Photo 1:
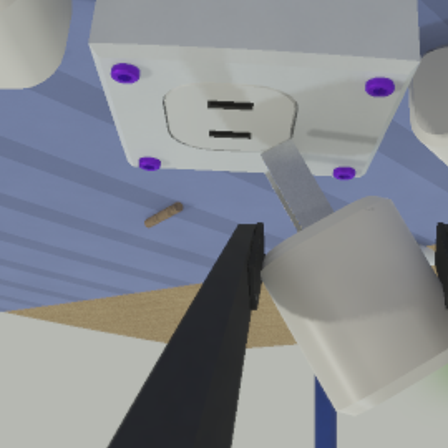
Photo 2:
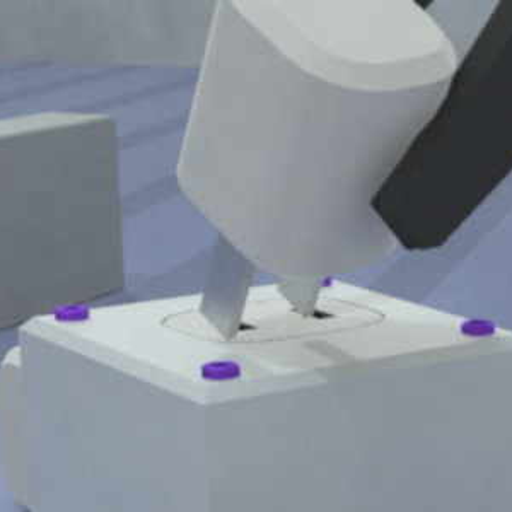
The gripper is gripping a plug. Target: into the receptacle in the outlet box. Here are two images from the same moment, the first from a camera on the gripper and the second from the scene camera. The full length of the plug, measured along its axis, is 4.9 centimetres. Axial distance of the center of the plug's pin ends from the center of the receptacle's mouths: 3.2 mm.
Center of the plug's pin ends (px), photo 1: (277, 156)
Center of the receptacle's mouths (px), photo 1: (230, 120)
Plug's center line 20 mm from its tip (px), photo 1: (329, 247)
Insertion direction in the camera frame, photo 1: [0.00, -0.94, 0.33]
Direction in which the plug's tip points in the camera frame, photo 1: [-0.50, -0.84, 0.21]
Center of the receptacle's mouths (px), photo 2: (274, 318)
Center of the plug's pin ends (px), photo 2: (255, 315)
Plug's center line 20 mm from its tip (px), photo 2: (290, 196)
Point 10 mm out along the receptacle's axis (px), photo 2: (272, 248)
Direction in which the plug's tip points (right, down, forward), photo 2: [-0.35, 0.72, 0.60]
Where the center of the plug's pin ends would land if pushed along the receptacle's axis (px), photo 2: (256, 338)
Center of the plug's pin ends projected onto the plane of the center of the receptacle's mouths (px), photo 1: (277, 141)

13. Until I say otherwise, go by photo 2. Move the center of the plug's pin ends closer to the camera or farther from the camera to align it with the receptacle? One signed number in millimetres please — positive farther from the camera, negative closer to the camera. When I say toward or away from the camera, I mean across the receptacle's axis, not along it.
+12.0

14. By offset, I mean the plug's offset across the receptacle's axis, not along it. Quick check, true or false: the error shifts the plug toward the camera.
True

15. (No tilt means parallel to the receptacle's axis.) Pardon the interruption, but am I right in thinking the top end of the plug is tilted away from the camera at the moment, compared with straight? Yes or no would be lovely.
No

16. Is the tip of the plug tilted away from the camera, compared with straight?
Yes

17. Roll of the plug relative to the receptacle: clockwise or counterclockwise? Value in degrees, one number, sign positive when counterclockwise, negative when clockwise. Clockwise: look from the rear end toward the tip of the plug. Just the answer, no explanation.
+8

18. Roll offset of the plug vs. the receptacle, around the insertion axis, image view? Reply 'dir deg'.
ccw 8

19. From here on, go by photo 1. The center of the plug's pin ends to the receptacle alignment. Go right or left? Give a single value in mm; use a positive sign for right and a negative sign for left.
-9.0

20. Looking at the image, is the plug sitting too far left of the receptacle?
No
